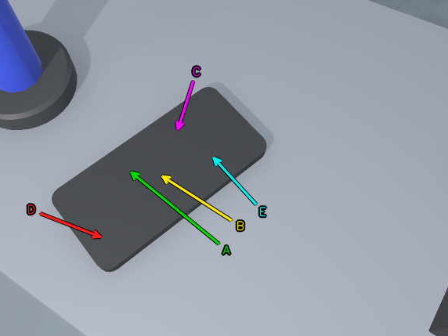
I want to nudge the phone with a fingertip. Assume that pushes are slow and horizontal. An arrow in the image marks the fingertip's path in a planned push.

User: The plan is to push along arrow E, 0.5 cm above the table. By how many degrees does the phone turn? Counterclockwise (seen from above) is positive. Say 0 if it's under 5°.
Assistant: 15
